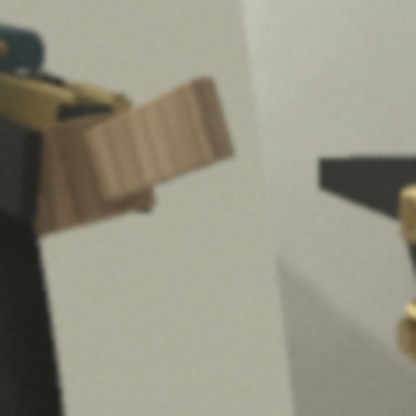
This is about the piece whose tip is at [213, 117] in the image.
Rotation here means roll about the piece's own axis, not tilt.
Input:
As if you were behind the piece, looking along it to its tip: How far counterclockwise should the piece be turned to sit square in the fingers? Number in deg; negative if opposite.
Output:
10
